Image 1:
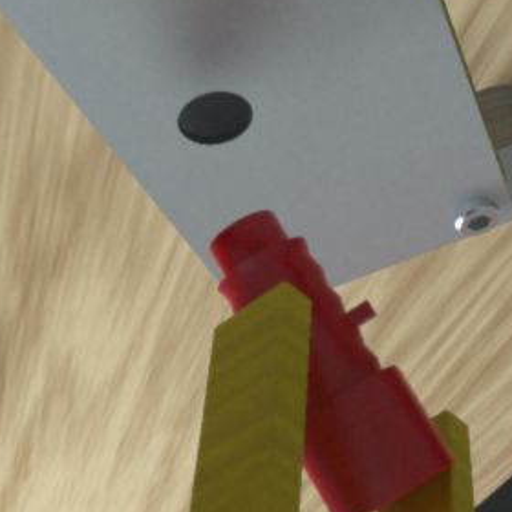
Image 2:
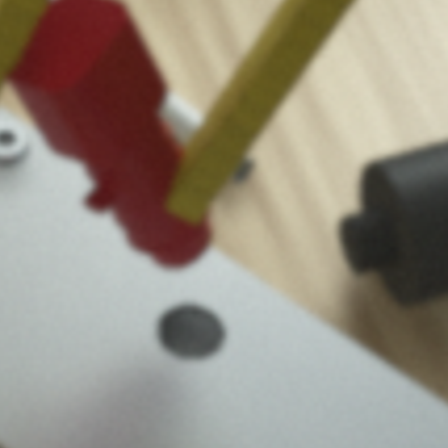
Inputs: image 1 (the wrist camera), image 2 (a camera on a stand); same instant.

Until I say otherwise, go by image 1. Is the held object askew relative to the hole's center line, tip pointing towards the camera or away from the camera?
towards
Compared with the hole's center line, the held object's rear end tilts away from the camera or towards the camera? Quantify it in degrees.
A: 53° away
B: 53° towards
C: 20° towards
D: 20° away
D
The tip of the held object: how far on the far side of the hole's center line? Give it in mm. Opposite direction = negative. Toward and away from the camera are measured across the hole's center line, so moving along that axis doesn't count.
+3.8
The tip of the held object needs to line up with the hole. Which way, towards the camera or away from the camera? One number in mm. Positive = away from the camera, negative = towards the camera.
-3.8
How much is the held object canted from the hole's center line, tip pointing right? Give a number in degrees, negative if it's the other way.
-18
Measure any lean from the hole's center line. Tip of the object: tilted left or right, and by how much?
Left by 18°
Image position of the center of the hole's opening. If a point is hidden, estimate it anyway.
(215, 118)
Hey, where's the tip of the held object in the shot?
(240, 230)
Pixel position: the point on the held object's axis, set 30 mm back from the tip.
(368, 443)
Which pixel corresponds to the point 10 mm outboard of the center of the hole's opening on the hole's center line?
(228, 178)
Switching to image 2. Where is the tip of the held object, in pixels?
(181, 244)
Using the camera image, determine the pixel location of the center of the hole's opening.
(190, 332)
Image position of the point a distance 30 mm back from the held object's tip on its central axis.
(88, 81)
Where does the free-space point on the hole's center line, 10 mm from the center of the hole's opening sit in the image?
(197, 287)
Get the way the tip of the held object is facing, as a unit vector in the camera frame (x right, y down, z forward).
[0.31, 0.48, 0.82]
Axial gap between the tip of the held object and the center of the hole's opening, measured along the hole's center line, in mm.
15.2 mm
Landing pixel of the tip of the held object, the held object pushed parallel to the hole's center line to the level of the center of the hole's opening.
(172, 314)
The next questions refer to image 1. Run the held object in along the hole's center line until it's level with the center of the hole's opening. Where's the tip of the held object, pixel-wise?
(221, 138)
